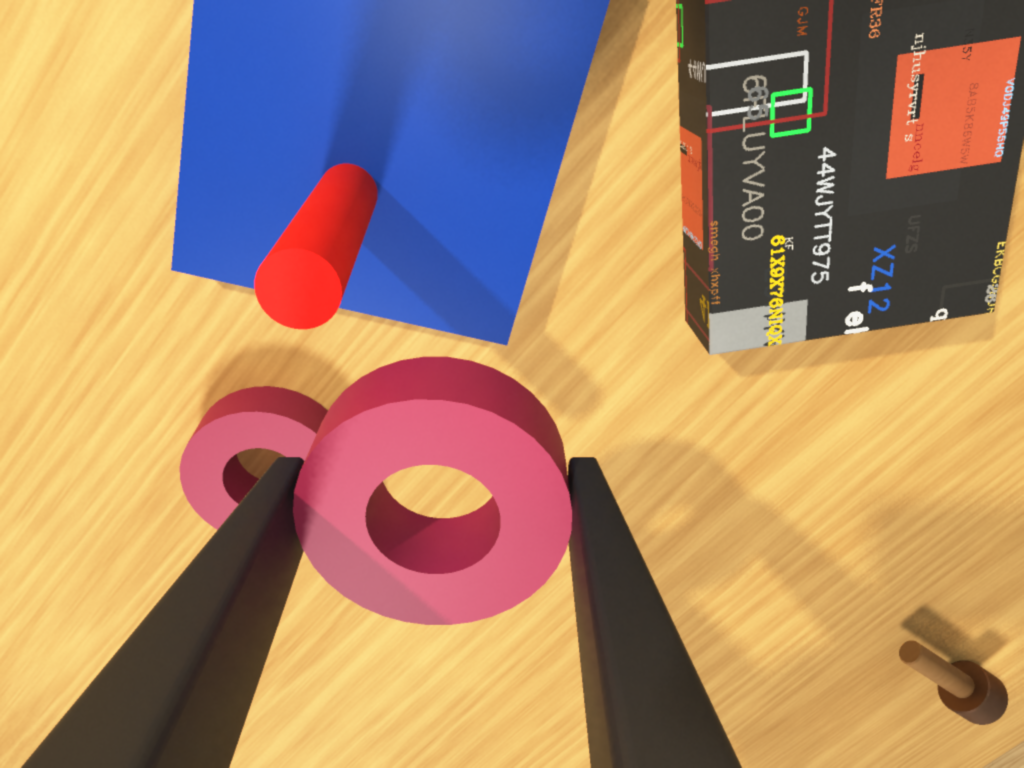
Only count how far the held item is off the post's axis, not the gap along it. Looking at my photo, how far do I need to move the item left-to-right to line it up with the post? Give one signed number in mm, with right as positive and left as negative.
-28.8 mm
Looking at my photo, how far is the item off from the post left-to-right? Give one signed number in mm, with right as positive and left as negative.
+28.8 mm
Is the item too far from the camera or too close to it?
Too far from the camera, by 26.1 mm.
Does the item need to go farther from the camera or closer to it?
Closer to the camera, by 26.1 mm.
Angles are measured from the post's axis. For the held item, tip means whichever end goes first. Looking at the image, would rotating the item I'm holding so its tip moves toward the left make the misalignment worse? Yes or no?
No
